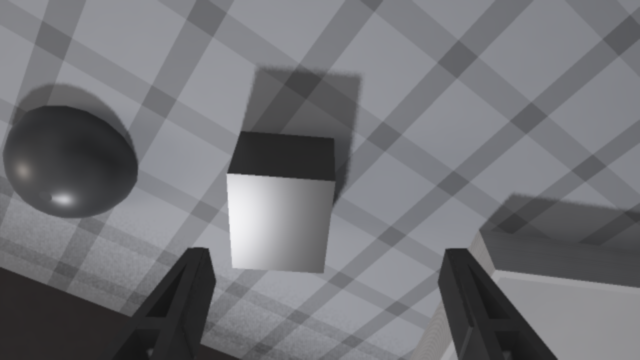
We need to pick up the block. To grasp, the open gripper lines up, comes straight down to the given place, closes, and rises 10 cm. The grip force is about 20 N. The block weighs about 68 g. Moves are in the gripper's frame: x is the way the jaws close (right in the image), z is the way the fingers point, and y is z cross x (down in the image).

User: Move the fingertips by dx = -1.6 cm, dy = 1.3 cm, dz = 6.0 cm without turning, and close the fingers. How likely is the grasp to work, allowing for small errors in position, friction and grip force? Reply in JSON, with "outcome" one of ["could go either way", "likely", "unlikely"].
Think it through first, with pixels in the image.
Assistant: Open fingertips: (210, 177) and (366, 177)
Their height above the table: 2.3 cm
Way in: clear.
The fingers overlap it by 1.0 cm from their tips.
Width at the pads: 4.3 cm
Once gripped, the pads press on it head-on.
Weight: about 68 g
Center of mass: (282, 203), 2.1 cm horizontally from the middle of where it's gripped
The pads can hold that.
Answer: {"outcome": "likely"}

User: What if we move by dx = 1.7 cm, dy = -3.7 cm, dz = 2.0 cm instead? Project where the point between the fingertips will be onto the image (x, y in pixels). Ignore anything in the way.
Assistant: (391, 115)

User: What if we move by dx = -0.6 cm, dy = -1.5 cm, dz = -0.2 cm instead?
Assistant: (304, 230)

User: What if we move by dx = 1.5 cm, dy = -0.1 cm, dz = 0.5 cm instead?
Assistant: (379, 249)
